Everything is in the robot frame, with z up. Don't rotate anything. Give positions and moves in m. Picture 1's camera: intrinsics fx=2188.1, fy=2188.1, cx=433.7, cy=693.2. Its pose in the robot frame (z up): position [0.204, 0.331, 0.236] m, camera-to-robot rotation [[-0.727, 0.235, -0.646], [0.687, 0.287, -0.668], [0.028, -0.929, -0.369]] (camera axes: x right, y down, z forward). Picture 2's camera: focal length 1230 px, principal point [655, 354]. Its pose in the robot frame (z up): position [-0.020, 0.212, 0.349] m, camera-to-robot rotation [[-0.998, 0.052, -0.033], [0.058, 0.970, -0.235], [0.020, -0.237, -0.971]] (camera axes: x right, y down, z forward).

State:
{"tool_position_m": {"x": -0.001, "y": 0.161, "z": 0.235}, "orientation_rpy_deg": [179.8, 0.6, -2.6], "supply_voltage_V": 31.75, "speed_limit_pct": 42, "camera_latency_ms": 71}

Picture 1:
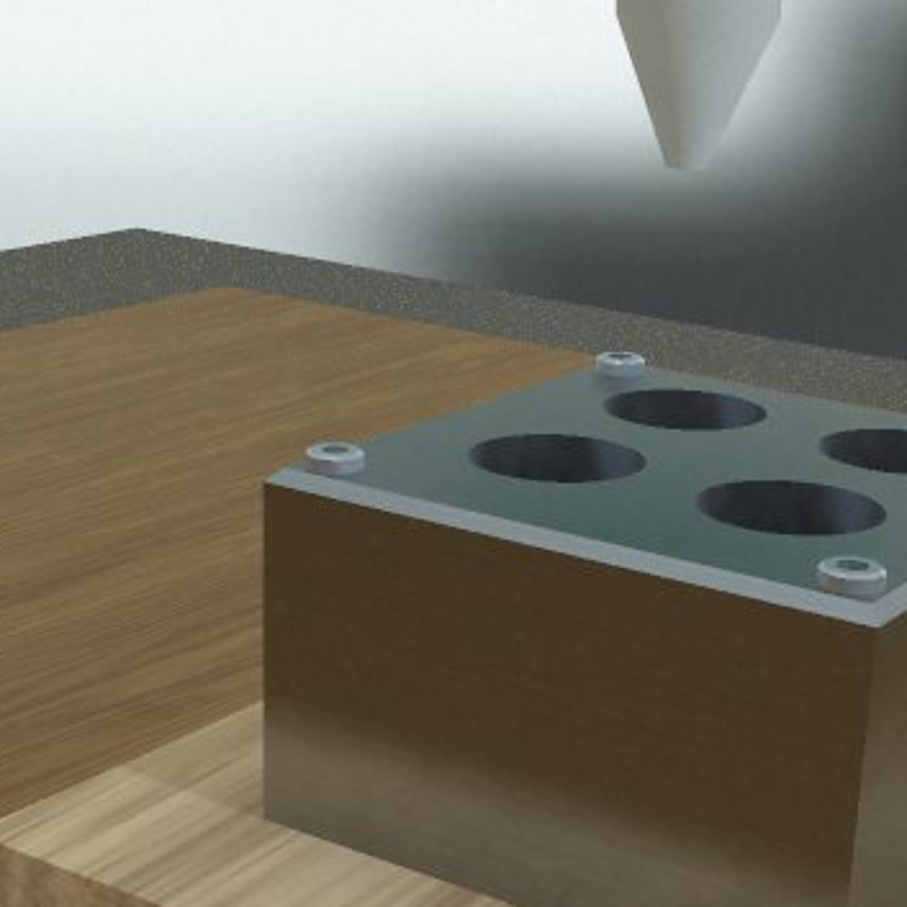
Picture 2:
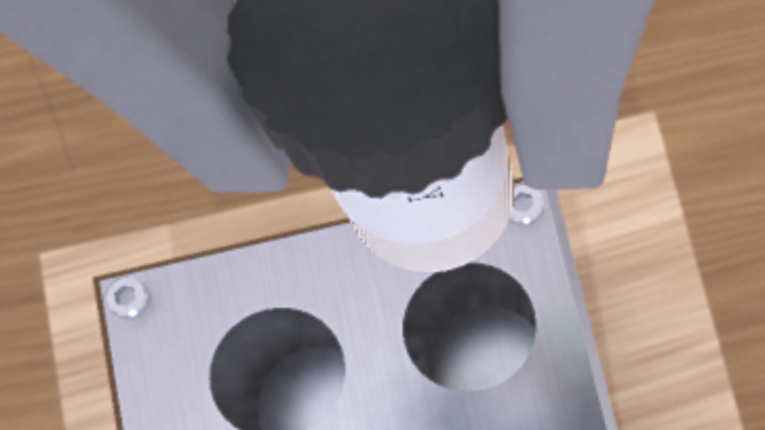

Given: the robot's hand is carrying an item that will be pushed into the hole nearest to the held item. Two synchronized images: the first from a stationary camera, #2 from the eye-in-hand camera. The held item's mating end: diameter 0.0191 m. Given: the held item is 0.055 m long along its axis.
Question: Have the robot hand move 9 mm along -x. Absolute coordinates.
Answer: {"x": -0.010, "y": 0.161, "z": 0.235}

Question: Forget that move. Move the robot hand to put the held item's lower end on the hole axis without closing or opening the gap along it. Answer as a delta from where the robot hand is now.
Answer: {"x": 0.001, "y": 0.003, "z": 0.000}
